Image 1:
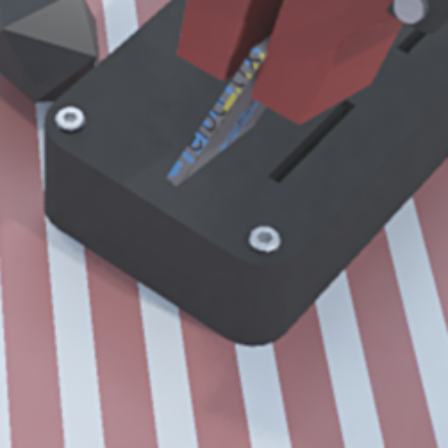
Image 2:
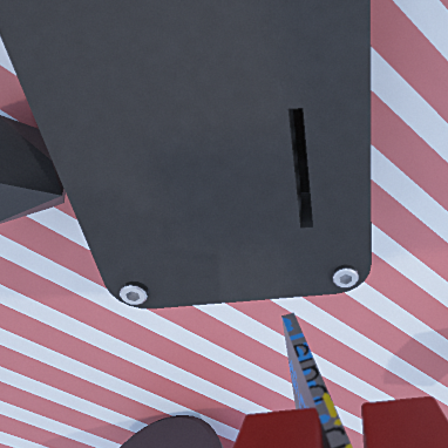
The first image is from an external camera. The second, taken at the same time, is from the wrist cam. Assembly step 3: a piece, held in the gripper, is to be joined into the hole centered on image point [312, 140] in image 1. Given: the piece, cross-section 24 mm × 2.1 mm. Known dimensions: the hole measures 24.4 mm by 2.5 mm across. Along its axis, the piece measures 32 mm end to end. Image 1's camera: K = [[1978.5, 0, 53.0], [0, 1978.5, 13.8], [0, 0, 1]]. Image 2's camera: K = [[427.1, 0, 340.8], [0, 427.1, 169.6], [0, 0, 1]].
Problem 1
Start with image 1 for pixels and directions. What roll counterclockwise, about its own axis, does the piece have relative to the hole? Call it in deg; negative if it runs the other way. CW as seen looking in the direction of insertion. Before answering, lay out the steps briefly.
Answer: Across its leading end, its midline runs from [205, 147] to [215, 156]
Matched to the hole, that would run from [205, 147] to [215, 156]
So it's rolled about 0°
Answer: 0
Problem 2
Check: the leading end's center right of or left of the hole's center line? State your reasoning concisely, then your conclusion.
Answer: Leading end at [210, 151], hole at [312, 140]
Gap along the axis ≈ 19.3 mm
Pushed straight in, it lands at [203, 226]
Its miss has a component of 97.6 px left
Scale that way ≈ 5.75 px/mm
Offset = 97.6 / 5.75 = 17.0 mm
Answer: Left
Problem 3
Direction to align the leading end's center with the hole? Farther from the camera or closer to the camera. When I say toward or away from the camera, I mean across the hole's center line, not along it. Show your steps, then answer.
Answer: Image 1: leading end at [210, 151], hole at [312, 140]
Image 2: leading end at [296, 374], hole at [301, 172]
Let g be the gap along the axis, d the offset away from image 1's camera, and s the offset to the right in image 1
s ≈ -17.0 mm
In image 1 it looks -4.5 mm out along the axis: 0.68 g + 0.74 d + 0.03 s = -4.5
In image 2 it looks 34.5 mm out along the axis: 0.49 g - 0.71 d - 0.51 s = 34.5
Solving: g = 19.3 mm, d = -23.1 mm
Answer: Farther
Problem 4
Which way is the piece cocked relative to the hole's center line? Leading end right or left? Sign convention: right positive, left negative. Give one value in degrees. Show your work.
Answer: Leading end at [210, 151]
10 mm back along its center line: [237, 113]
If it were straight, that would be at [214, 110]
The difference has a component of 22.4 px right
At about 6.23 px/mm, that's 22.4 / 6.23 = 3.6 mm
Its rear end leans asin(3.6 / 10) = 21° that way, so its leading end points left
Answer: -21
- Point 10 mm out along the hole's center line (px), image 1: [318, 102]
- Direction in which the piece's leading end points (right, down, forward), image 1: [-0.38, 0.67, 0.64]
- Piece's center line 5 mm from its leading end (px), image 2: [303, 394]
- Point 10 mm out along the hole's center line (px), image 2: [301, 204]
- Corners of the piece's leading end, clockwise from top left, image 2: [281, 315], [293, 311], [310, 427], [299, 431]
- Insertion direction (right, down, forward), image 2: [-0.07, -0.49, 0.87]
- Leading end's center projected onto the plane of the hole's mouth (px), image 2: [298, 291]
